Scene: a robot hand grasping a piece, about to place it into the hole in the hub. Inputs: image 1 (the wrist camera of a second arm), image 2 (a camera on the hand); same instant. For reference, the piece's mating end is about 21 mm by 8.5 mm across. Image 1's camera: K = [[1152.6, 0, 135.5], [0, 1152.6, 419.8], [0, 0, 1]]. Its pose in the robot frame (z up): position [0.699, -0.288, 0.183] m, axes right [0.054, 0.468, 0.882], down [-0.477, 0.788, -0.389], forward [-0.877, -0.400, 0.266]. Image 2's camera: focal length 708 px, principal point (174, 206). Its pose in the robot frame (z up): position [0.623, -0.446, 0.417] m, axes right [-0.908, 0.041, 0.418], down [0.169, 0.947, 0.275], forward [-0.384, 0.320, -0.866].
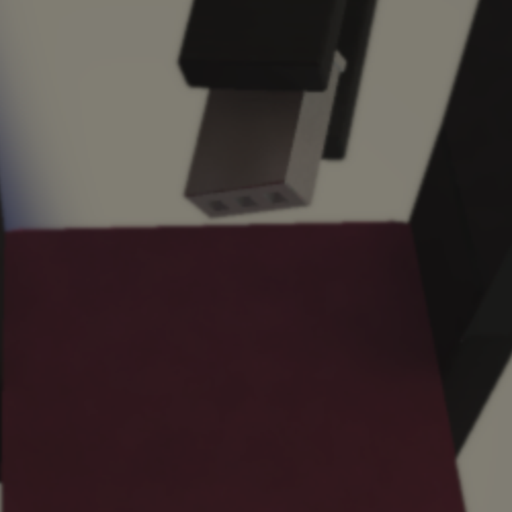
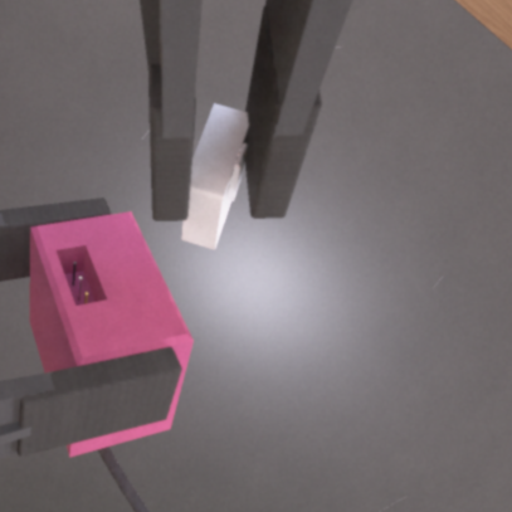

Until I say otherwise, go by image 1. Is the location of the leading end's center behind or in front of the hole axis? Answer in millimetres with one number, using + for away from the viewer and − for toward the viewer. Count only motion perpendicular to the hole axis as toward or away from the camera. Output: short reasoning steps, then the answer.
Image 1: leading end at (245, 201), hole at (181, 259)
Image 2: leading end at (210, 209), hole at (80, 274)
Let g be the gap along the axis, d the offset away from image 1's camera, and s the offset to the right in image 1
s ≈ 10.4 mm
In image 1 it looks 8.8 mm out along the axis: 0.81 g - 0.59 d + 0.02 s = 8.8
In image 2 it looks 31.1 mm across the axis (right is positive): 0.98 d + 0.2 s = 31.1
Solving: g = 32.2 mm, d = 29.6 mm
=> 29.6
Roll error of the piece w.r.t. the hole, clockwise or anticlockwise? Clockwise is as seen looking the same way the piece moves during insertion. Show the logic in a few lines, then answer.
Across its leading end, its midline runs from (196, 208) to (298, 194)
Matched to the hole, that would run from (185, 189) to (306, 214)
So it's rolled about 38° clockwise
=> Clockwise
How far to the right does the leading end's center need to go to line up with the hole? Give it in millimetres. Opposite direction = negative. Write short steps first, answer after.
Leading end at (245, 201), hole at (181, 259)
Gap along the axis ≈ 32.2 mm
Pushed straight in, it lands at (263, 363)
Its miss has a component of 71.3 px to the right
Scale that way ≈ 6.86 px/mm
Offset = 71.3 / 6.86 = 10.4 mm
=> -10.4
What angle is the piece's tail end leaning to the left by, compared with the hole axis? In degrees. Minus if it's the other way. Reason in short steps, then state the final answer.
Leading end at (245, 201)
20 mm back along its center line: (268, 99)
If it were straight, that would be at (235, 113)
The difference has a component of 33.4 px to the right
At about 5.7 px/mm, that's 33.4 / 5.7 = 5.9 mm
Its tail end leans asin(5.9 / 20) = 17° that way, so its leading end points to the left
=> -17
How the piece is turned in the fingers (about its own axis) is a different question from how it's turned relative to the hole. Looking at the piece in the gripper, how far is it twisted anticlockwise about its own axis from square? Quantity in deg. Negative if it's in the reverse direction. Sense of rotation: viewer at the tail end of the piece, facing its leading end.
-21
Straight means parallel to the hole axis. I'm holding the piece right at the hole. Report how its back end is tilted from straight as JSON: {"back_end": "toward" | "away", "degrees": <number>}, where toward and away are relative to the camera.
{"back_end": "toward", "degrees": 12}
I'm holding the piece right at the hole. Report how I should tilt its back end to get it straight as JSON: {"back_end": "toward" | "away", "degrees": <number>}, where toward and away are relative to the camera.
{"back_end": "away", "degrees": 12}
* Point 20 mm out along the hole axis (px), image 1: (173, 146)
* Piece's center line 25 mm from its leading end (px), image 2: (217, 156)
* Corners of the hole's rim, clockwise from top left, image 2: (55, 250), (85, 245), (107, 299), (75, 306)
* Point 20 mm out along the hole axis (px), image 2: (85, 223)
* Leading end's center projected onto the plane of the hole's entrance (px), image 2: (190, 293)
